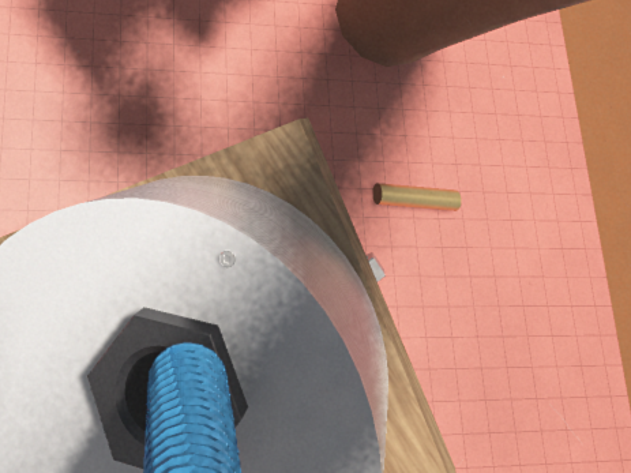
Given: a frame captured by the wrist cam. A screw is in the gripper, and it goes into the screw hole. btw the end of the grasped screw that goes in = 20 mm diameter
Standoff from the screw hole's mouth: 3.0 mm
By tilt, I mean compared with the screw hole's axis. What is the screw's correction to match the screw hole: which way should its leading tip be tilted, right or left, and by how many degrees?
Right, 16 degrees
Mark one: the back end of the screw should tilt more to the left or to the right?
left
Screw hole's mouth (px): (161, 398)
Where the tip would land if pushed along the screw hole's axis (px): (190, 376)
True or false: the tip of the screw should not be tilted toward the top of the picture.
True
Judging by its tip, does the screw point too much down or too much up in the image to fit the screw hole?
up
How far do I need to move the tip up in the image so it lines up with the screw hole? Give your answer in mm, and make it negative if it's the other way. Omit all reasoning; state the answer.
-5.7
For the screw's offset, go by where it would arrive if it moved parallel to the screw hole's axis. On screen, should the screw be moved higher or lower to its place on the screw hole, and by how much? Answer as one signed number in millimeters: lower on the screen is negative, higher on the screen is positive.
-5.7 mm
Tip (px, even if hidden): (187, 380)
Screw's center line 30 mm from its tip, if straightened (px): (151, 426)
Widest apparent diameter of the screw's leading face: 73 px
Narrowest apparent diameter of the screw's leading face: 72 px
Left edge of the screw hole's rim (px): (122, 393)
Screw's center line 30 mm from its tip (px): (191, 452)
